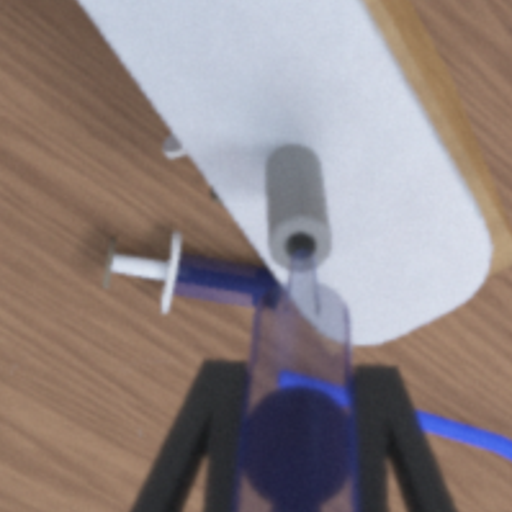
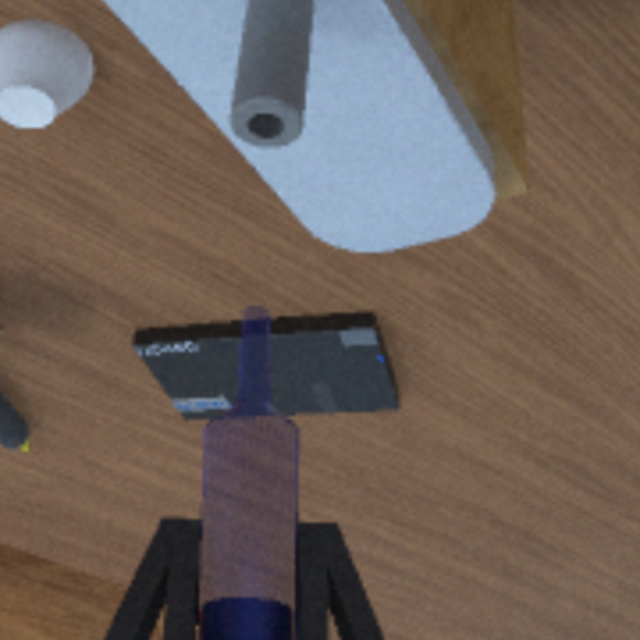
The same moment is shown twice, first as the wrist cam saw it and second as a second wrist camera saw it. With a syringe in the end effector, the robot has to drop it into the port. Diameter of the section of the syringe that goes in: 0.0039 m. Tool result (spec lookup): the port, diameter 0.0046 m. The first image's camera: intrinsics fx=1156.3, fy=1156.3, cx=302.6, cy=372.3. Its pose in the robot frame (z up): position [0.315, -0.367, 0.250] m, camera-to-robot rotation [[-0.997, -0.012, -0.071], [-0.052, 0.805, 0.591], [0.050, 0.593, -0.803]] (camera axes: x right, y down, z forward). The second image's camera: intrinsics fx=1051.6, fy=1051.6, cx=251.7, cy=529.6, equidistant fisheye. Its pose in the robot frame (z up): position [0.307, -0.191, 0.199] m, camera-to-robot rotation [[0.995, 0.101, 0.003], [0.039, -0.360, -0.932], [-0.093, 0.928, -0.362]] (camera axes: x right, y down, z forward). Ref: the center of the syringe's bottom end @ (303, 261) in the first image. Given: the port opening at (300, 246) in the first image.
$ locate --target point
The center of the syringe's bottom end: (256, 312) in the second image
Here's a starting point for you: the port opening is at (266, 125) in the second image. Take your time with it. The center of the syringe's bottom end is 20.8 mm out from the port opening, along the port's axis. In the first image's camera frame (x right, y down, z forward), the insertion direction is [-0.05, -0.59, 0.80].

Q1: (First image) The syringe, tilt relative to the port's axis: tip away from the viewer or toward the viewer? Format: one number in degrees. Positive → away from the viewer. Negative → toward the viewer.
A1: 5

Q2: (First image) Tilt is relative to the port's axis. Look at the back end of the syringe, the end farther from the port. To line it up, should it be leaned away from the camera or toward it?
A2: Away
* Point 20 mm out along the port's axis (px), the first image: (308, 326)
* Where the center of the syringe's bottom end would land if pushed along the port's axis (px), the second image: (270, 179)
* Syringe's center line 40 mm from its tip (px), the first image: (297, 456)

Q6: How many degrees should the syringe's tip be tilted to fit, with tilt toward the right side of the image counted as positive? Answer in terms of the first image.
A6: -3°

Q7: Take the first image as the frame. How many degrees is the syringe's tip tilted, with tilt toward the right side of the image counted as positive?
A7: 3°

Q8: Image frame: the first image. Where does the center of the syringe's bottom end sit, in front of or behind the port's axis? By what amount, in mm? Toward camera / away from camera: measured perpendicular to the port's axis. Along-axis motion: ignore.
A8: In front, 10.1 mm

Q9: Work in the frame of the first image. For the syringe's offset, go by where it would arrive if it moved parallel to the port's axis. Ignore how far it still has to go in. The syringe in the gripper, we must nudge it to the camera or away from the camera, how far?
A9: Away from the camera, 10.1 mm.
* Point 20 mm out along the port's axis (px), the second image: (250, 256)
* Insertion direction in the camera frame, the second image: [0.09, -0.93, 0.36]
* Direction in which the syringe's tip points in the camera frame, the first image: [0.01, -0.52, 0.85]
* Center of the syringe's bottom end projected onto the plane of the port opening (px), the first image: (295, 181)
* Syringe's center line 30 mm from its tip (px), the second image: (248, 557)
